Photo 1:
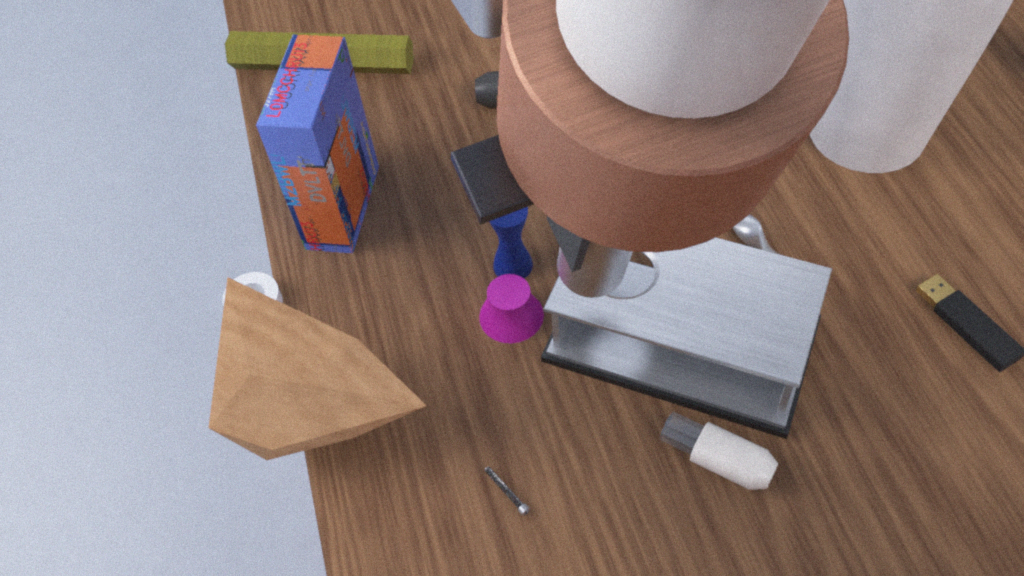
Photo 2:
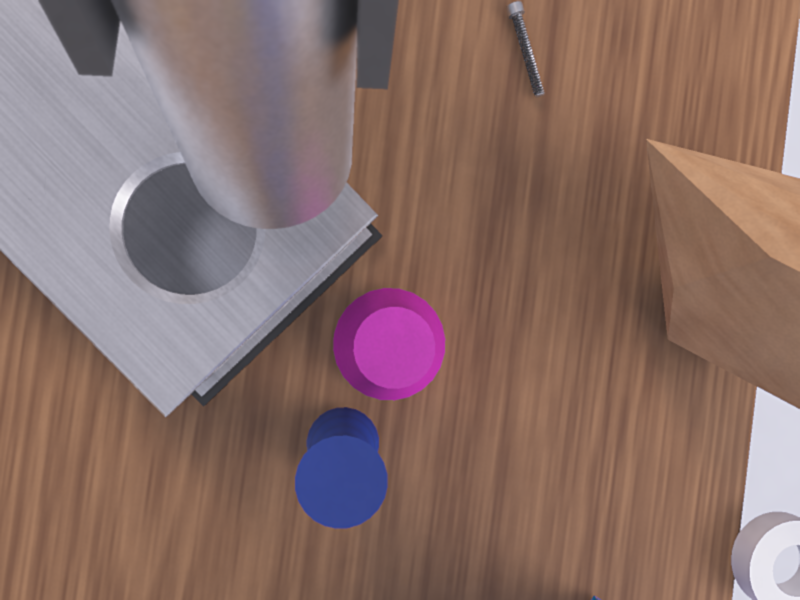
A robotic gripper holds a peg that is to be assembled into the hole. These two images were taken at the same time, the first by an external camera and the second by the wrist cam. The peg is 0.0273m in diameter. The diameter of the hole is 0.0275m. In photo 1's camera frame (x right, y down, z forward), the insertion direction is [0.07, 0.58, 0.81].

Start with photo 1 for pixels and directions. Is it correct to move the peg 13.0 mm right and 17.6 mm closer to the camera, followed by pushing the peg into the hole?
No. That move goes the wrong way. Tilt the peg's rear end 6° left and 14° farther from the camera, pivoting on its tip. Shift the peg 13.0 mm right and 17.6 mm farther from the camera. Then push it straight in.
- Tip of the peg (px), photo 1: [591, 265]
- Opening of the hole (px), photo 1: [622, 269]
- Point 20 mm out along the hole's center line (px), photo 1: [624, 240]
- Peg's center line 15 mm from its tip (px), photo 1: [595, 250]
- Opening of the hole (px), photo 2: [188, 227]
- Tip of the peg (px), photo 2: [271, 154]
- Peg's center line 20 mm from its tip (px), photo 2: [258, 85]
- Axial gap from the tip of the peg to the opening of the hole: 25.9 mm
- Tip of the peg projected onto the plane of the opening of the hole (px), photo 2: [285, 183]
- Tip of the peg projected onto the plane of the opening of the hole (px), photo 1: [591, 302]

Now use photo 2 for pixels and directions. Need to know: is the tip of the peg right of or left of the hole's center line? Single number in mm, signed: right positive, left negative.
+19.7

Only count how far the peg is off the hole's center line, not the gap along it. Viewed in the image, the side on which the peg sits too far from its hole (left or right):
Right
